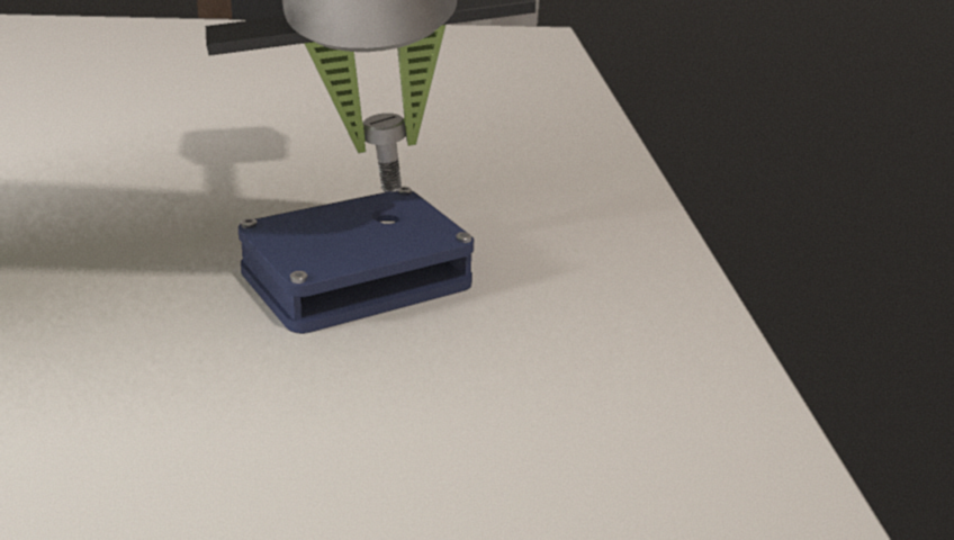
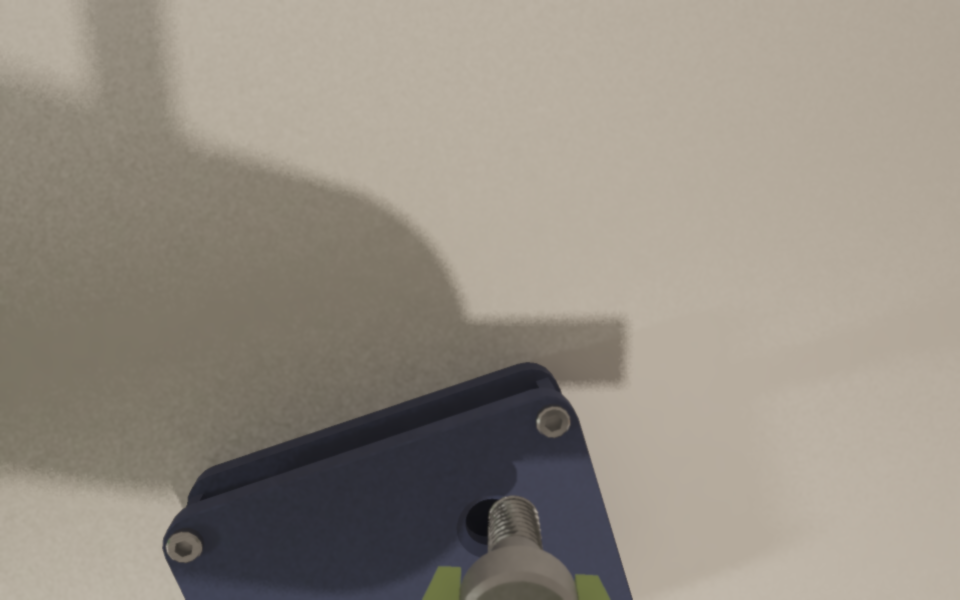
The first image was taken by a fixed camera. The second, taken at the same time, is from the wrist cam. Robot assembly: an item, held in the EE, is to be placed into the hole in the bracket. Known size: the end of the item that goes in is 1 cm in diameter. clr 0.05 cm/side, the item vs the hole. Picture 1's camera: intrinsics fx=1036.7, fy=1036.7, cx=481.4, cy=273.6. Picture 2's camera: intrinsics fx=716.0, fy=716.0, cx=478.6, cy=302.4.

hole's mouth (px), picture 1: (388, 216)
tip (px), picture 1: (391, 187)
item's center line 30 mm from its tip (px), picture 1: (383, 127)
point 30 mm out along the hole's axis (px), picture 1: (388, 155)
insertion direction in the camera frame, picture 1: [-0.05, 0.87, 0.49]
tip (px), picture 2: (513, 517)
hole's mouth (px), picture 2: (491, 527)
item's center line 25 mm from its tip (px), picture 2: (517, 596)
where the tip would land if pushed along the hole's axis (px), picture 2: (506, 491)
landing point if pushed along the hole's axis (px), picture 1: (391, 208)
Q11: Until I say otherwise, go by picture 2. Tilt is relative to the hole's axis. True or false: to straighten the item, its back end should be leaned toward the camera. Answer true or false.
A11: false
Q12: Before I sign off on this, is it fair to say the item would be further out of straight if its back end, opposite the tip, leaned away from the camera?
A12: No
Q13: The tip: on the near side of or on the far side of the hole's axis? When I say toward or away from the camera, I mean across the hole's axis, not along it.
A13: near side
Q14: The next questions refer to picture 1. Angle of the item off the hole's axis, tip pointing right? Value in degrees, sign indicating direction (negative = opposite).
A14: 7
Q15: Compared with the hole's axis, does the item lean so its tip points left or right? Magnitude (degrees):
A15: right, 7°
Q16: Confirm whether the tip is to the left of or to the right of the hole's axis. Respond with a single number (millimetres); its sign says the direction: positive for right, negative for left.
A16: 1.4
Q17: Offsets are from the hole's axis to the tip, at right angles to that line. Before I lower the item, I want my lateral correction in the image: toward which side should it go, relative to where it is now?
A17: The left.
